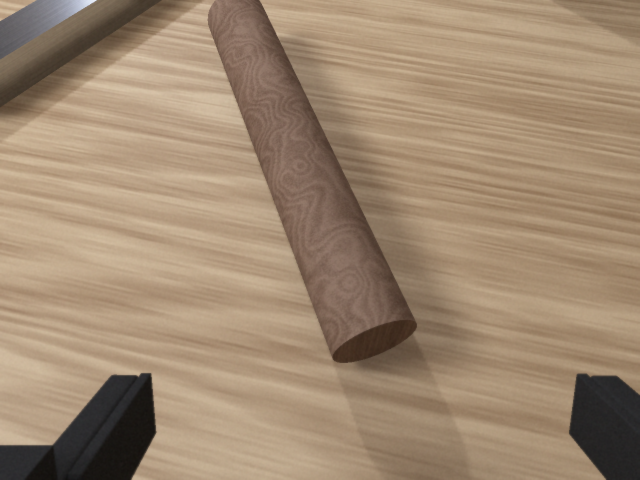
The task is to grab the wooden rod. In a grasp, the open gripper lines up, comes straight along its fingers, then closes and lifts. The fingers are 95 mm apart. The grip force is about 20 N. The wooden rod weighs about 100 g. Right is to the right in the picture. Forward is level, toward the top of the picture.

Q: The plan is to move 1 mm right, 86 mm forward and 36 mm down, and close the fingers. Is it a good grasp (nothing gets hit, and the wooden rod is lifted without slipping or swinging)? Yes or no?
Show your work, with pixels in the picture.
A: Open fingertips: (224, 196) and (471, 196)
Their height above the table: 36 mm
Way in: clear.
The fingers overlap it by 4 mm from their tips.
They meet a corner or a slope.
That's too steep for friction to hold.
Answer: No

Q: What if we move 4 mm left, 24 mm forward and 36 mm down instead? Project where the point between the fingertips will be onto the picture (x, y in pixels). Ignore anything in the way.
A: (339, 353)
